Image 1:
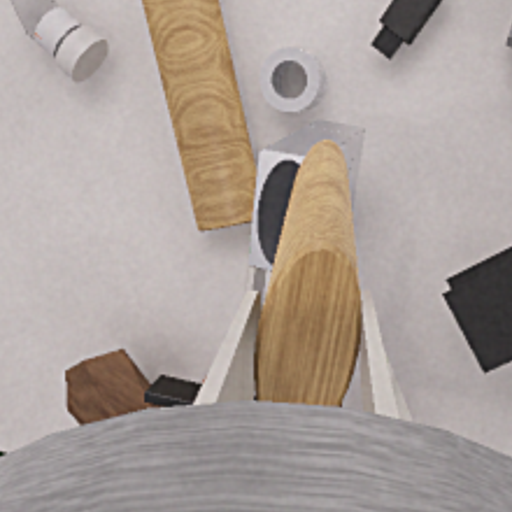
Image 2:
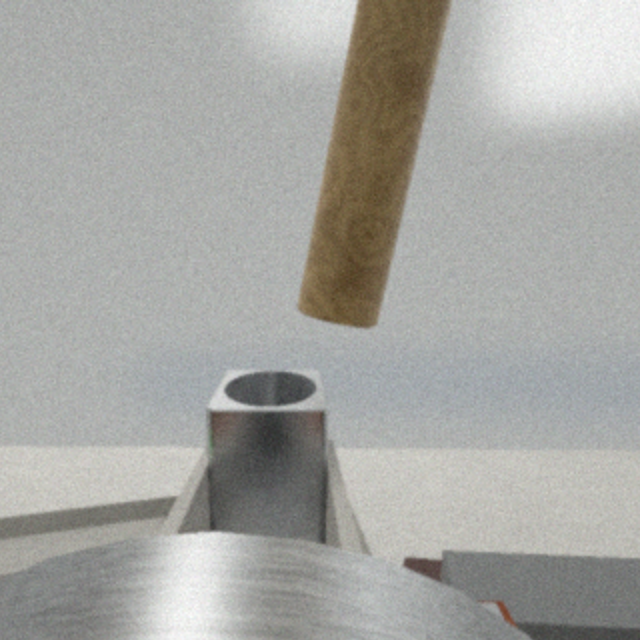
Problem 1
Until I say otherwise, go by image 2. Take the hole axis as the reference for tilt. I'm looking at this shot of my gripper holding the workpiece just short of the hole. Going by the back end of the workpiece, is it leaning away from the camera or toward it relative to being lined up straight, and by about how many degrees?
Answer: Away from the camera, 2°

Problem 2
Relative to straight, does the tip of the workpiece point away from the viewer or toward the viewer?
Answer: toward

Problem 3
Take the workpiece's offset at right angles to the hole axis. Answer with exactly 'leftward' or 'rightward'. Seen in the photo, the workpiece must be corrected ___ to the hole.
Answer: leftward

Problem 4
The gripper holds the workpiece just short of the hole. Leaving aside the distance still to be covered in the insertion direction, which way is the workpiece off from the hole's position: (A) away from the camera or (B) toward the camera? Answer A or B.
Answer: A

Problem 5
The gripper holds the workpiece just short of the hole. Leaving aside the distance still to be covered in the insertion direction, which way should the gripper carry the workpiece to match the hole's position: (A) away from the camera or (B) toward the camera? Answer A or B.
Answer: B

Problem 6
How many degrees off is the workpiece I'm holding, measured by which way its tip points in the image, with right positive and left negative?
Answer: -11°

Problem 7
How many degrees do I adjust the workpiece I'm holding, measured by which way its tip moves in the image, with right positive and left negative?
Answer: 11°

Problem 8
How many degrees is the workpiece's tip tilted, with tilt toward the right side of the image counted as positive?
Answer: -11°
